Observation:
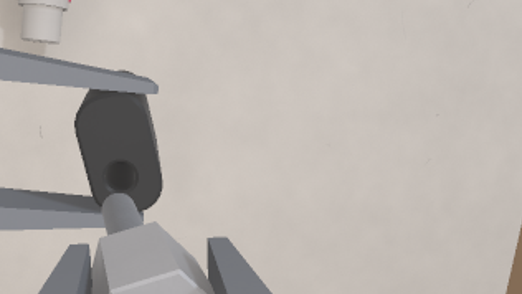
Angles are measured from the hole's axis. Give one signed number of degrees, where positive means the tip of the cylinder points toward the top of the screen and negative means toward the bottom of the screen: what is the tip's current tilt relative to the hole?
-2.8
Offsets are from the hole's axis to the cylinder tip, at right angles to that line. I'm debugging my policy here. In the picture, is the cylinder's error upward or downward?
Downward
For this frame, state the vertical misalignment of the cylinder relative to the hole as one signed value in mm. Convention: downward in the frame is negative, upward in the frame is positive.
-1.8 mm
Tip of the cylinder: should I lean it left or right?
Right.
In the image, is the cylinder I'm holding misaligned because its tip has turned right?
No
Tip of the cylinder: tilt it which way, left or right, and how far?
6.1° to the right
